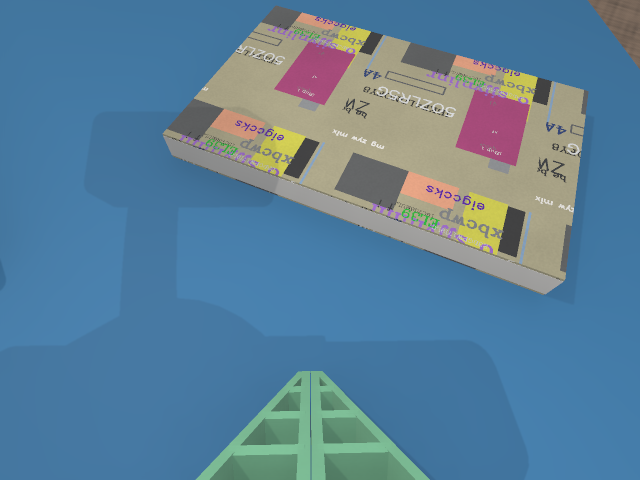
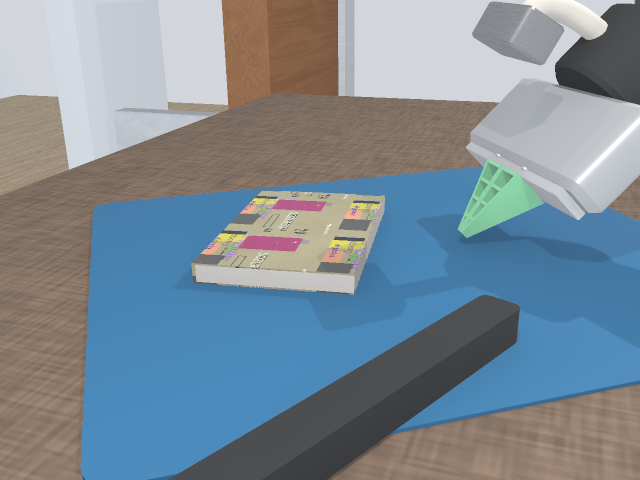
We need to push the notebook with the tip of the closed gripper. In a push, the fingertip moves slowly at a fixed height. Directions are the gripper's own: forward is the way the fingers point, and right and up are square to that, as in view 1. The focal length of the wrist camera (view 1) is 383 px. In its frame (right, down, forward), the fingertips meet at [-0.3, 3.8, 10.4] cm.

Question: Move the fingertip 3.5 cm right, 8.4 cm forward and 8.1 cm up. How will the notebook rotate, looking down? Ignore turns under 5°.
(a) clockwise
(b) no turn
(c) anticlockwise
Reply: b
